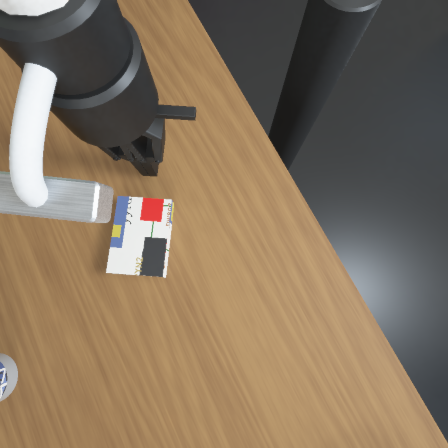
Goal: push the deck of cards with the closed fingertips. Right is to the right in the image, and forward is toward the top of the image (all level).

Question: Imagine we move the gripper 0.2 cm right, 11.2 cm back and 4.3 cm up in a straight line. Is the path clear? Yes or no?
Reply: Yes
